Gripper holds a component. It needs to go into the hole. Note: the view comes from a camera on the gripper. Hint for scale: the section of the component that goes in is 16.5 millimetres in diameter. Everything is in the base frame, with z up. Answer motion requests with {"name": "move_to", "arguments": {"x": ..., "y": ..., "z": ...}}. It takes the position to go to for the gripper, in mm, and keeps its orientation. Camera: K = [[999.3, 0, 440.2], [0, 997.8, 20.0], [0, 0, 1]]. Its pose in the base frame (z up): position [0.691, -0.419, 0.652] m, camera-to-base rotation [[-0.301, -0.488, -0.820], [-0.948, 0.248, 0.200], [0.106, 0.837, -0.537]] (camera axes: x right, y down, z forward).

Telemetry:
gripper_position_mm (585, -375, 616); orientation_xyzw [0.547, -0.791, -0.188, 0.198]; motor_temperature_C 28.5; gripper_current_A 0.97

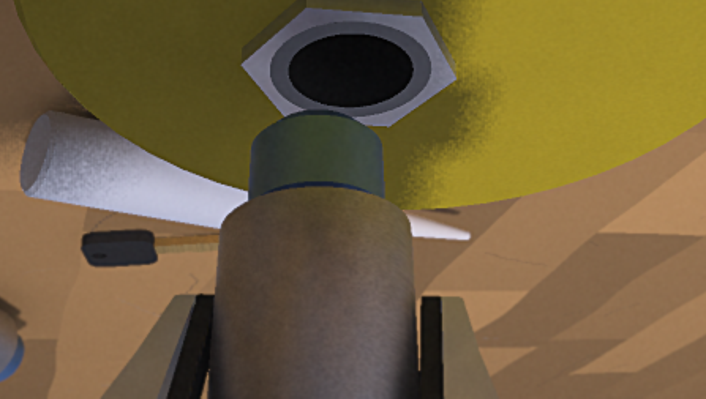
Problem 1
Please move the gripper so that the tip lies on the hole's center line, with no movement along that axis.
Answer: {"name": "move_to", "arguments": {"x": 583, "y": -379, "z": 616}}
